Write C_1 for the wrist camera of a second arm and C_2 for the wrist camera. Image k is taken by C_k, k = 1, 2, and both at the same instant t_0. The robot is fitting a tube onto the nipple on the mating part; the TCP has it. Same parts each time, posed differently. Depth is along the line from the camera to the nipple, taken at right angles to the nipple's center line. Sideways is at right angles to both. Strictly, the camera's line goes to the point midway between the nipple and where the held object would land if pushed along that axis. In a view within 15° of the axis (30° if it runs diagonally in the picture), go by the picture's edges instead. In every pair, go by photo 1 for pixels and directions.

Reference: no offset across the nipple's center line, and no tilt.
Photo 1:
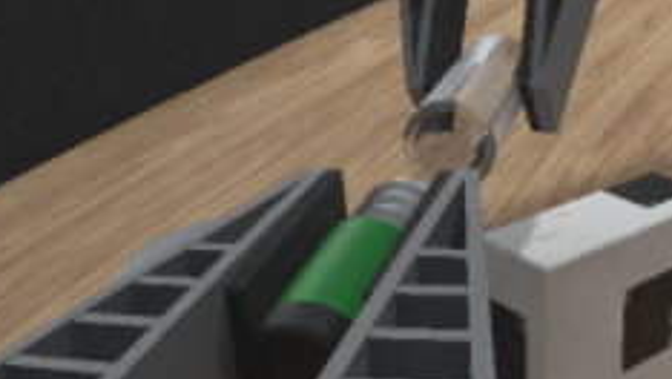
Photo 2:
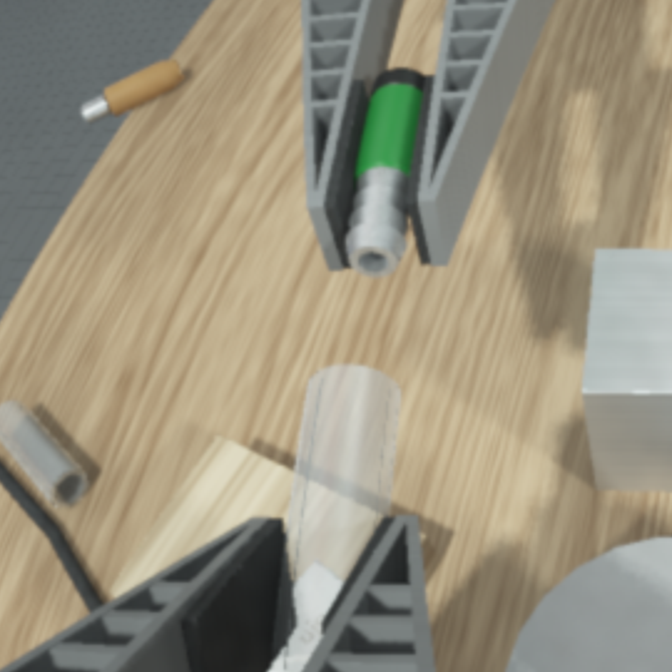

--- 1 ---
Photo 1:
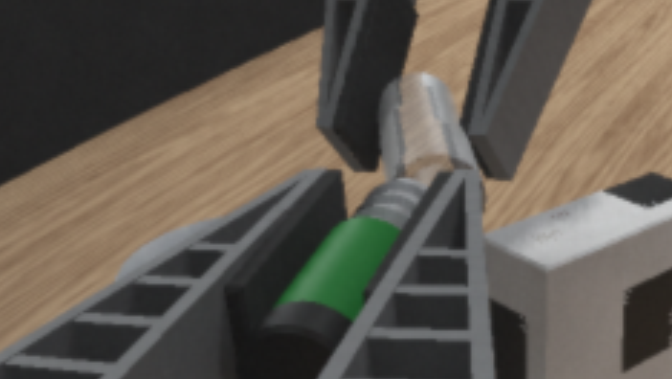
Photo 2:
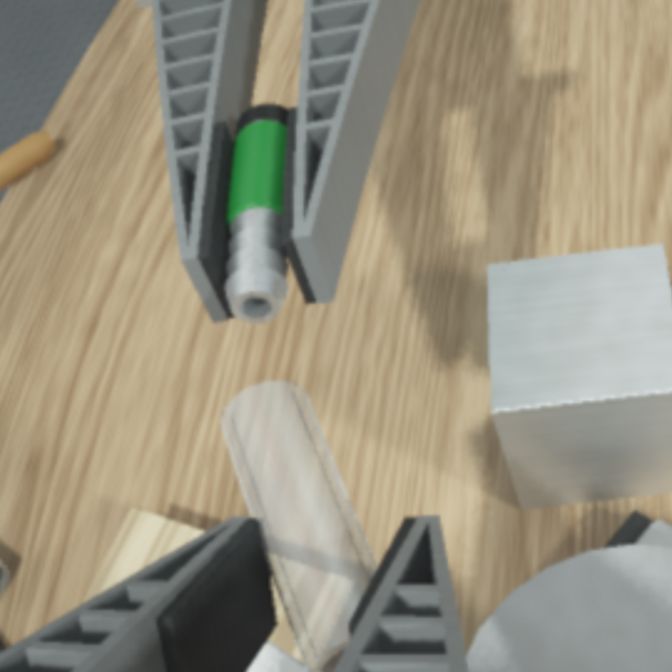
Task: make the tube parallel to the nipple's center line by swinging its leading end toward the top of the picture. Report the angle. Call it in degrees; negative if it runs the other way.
1
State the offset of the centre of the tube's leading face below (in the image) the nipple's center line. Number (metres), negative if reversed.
0.0056

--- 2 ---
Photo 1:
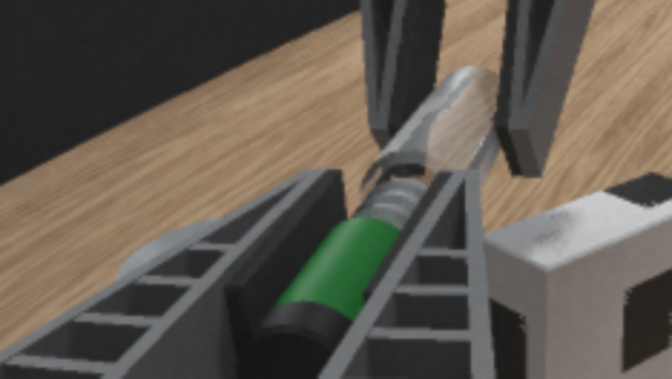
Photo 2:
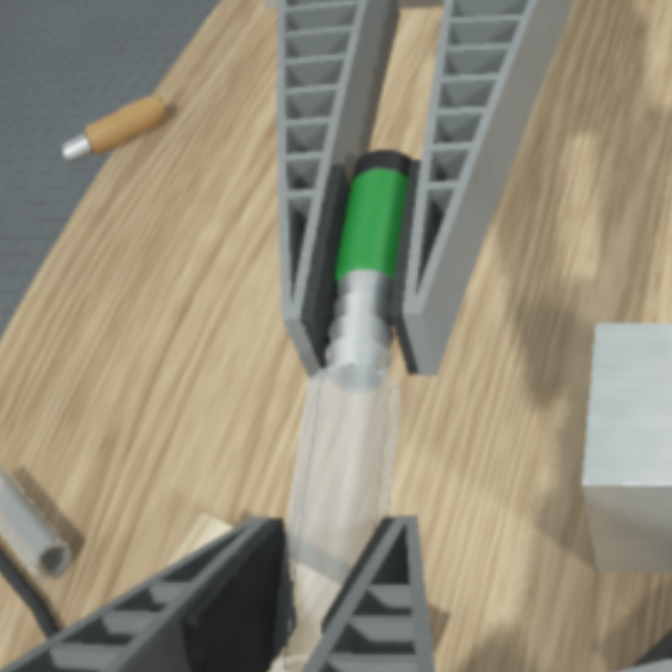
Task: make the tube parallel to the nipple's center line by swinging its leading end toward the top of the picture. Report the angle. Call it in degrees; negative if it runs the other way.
0
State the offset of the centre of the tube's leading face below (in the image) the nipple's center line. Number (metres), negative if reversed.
0.0000

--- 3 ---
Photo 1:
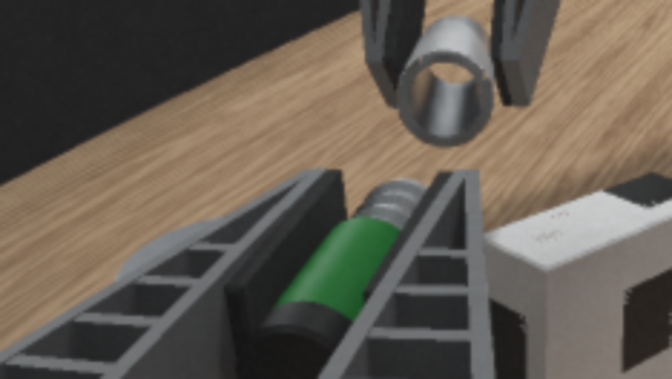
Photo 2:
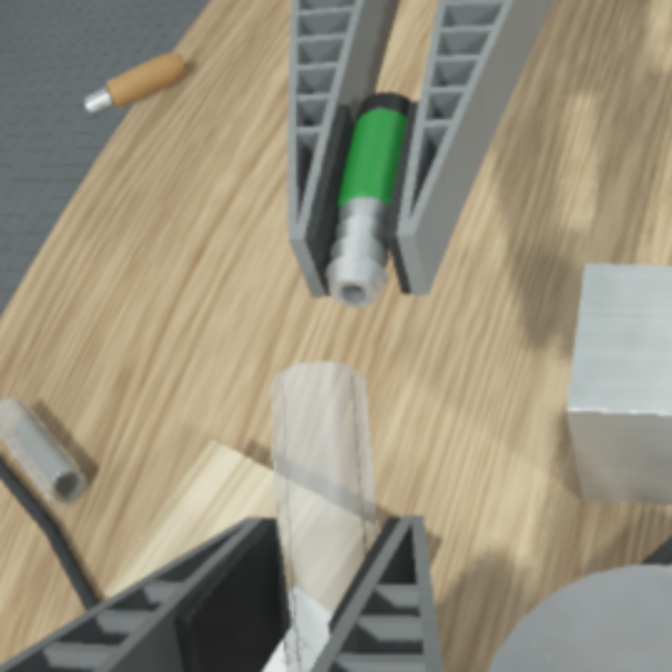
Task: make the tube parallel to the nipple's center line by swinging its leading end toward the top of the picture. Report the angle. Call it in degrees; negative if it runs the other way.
-5
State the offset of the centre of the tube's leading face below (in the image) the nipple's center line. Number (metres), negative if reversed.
-0.0083

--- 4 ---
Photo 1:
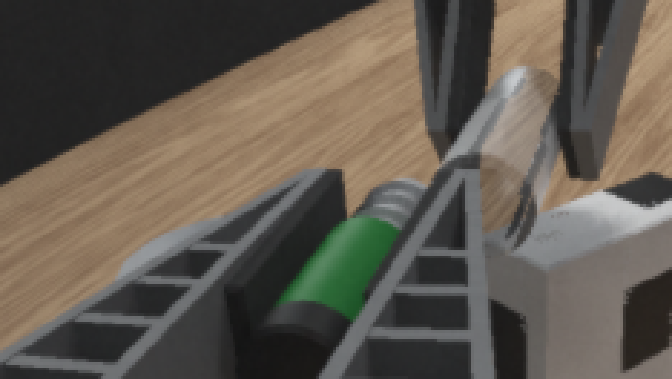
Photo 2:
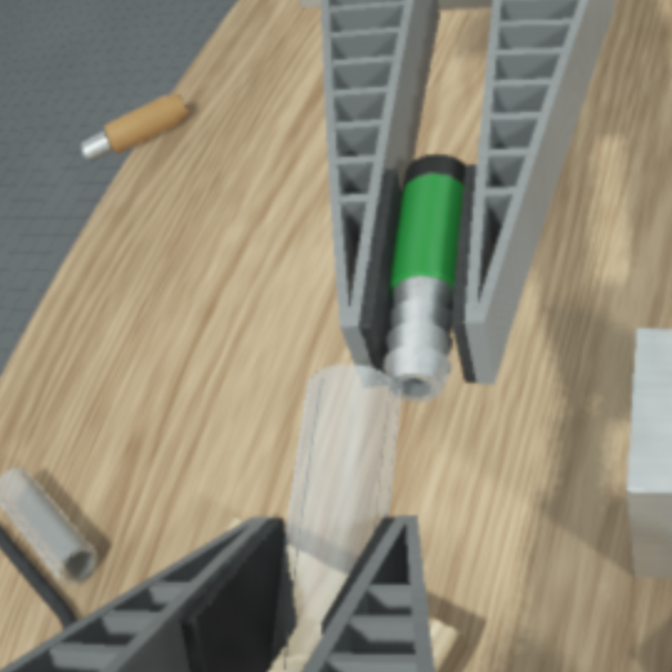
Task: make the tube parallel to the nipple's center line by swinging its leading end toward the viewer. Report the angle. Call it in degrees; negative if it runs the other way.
0
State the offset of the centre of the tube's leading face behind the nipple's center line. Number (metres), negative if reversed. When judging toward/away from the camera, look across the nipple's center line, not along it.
-0.0055
